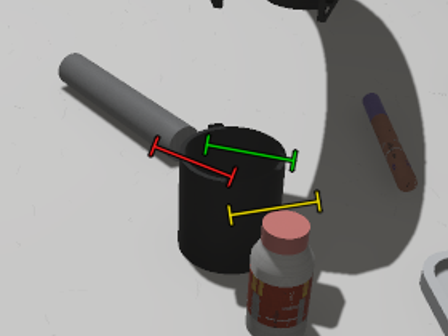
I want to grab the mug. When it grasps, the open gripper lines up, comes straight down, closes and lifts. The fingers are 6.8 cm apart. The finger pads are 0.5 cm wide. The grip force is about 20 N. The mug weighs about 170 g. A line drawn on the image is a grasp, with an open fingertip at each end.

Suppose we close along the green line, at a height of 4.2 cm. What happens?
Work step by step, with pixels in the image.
Open fingertips: [206, 144] and [293, 160]
Way in: clear.
The fingers overlap it by 2.2 cm from their tips.
They only catch its edge, so the first finger pushes it aside.
Answer: A finger catches its edge, and pushes it aside.
